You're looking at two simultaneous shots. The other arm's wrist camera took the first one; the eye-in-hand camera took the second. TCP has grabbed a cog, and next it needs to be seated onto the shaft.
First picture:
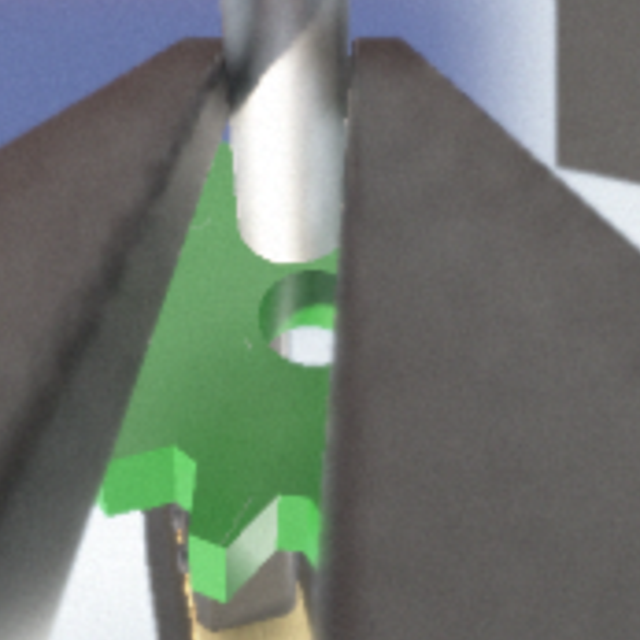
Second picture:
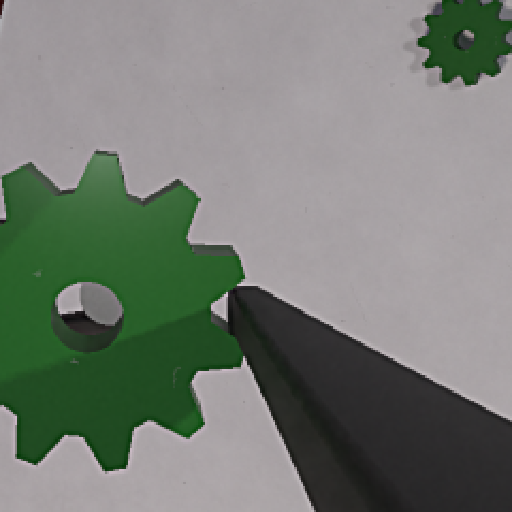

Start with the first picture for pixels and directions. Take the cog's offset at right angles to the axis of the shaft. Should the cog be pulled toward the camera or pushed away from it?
pushed
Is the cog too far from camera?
No
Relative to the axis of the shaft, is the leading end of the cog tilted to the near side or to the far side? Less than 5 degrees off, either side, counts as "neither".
neither
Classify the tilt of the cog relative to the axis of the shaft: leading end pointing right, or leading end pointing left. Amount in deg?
Right, 4 degrees
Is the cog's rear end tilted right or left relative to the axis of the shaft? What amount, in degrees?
Left, 4 degrees
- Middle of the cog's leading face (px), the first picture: [313, 315]
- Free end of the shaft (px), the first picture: [295, 218]
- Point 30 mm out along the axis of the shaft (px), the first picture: [303, 400]
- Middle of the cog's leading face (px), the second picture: [90, 302]
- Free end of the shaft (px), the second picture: [109, 295]
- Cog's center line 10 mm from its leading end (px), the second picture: [87, 316]
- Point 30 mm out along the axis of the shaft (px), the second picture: [89, 329]
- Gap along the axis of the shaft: 13.1 mm
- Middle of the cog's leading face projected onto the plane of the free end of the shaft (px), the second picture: [99, 289]
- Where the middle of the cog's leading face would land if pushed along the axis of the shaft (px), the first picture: [310, 230]
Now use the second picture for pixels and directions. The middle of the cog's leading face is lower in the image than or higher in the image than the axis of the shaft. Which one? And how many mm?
Higher, 1.1 mm
